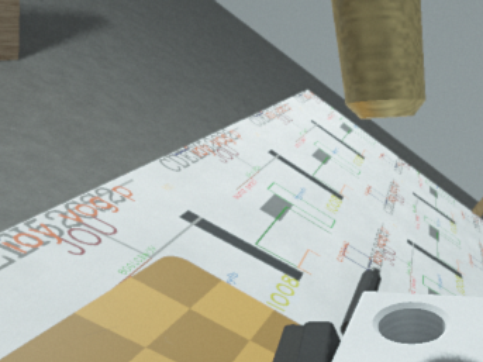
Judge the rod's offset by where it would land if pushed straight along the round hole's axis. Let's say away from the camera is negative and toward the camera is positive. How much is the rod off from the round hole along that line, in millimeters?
-4 mm
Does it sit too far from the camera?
Yes.
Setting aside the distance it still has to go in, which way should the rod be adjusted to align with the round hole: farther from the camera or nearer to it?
Nearer
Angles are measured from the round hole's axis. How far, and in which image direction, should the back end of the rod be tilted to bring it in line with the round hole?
4° to the right
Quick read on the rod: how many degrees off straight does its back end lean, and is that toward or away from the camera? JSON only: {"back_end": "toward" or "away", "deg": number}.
{"back_end": "away", "deg": 5}
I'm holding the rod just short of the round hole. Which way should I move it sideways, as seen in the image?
Right.
